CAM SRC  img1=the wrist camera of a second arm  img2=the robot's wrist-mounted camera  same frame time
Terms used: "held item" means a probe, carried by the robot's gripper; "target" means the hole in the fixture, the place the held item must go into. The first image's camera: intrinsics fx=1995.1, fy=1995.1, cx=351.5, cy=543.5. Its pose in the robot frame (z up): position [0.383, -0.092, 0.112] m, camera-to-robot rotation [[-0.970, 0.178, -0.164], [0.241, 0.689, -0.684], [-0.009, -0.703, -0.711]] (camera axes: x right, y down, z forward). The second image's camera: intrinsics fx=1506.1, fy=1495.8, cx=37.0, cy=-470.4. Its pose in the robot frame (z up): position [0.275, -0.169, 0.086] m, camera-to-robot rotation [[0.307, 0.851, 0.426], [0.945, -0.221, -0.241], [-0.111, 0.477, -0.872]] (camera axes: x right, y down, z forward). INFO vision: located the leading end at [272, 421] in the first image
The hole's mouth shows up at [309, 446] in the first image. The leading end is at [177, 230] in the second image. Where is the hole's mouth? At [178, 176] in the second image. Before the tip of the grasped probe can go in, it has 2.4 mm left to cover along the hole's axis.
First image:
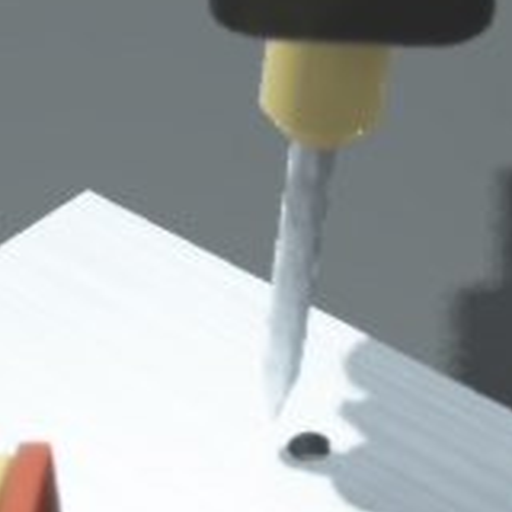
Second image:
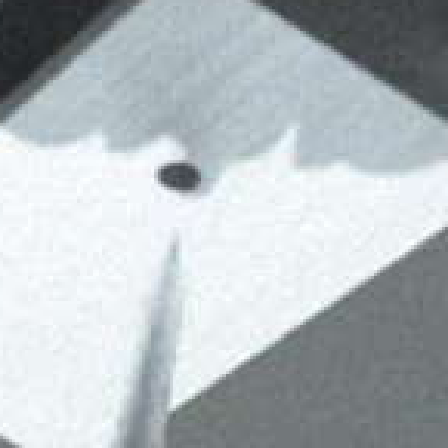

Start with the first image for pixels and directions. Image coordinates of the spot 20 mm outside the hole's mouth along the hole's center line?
[301, 215]
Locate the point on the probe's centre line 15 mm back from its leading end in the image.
[300, 236]
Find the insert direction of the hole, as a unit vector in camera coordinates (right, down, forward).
[0.01, 0.70, 0.71]
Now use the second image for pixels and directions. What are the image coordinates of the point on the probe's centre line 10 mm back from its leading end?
[154, 351]
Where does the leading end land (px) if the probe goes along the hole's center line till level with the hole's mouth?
[178, 200]
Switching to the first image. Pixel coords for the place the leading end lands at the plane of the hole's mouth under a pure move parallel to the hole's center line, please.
[273, 445]
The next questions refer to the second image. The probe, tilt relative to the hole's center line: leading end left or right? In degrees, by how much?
6.7 deg right
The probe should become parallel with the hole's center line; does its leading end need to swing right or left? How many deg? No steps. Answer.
6.7 deg left
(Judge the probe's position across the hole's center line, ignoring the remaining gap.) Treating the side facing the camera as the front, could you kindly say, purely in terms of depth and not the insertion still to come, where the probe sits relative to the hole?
Behind it
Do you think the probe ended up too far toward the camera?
No
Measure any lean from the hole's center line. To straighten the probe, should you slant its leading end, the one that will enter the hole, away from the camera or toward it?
toward
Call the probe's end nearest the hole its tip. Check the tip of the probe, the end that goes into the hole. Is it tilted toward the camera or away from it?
Away from it
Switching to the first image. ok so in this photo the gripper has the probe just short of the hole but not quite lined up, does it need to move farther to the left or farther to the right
farther to the right
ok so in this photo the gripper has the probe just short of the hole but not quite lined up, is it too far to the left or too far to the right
too far to the left
